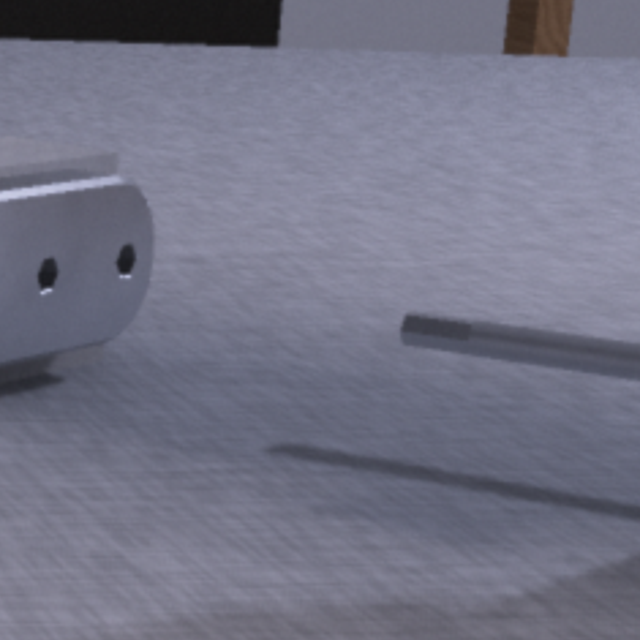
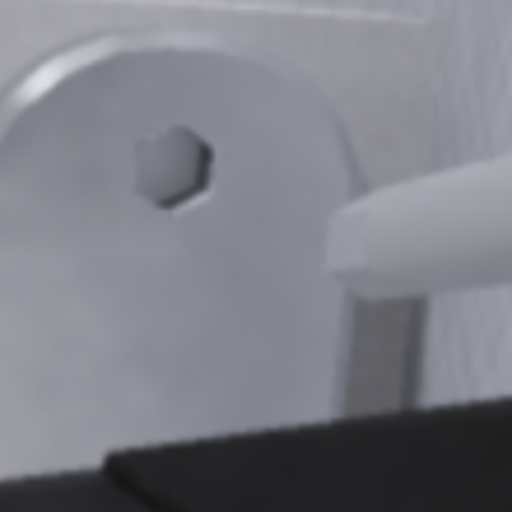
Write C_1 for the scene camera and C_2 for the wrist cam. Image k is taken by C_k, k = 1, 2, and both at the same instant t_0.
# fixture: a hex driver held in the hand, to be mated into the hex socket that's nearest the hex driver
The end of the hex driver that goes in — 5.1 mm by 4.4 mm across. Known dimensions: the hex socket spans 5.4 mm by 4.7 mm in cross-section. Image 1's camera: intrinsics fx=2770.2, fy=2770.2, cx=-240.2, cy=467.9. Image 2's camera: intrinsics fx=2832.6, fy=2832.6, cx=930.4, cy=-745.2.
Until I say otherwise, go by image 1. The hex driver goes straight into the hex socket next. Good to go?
No. Swing the hex driver's back end 7° toward the viewer, pivoting on its tip. Move the hex driver 2.5 mm toward the top of the picture and 0.5 mm toward the viewer. Then push it straight in.
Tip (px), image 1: (405, 328)
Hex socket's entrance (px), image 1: (126, 260)
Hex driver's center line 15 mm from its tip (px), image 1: (509, 343)
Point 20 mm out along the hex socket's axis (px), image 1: (240, 280)
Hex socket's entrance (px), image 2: (175, 168)
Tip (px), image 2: (369, 245)
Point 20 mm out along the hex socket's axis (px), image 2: (226, 195)
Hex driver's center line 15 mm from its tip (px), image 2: (442, 232)
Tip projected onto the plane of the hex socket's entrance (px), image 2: (215, 170)
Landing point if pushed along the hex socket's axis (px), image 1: (125, 277)

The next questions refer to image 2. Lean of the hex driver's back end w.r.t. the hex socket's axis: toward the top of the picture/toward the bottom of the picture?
Up
